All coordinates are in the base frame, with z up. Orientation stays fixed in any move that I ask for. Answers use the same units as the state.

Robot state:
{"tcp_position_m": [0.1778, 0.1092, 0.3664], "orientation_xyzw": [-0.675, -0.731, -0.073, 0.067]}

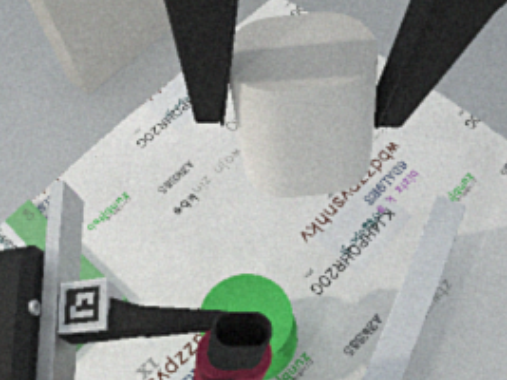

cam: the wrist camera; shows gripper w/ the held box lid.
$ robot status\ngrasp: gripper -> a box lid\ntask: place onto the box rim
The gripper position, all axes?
[0.1778, 0.1092, 0.3664]
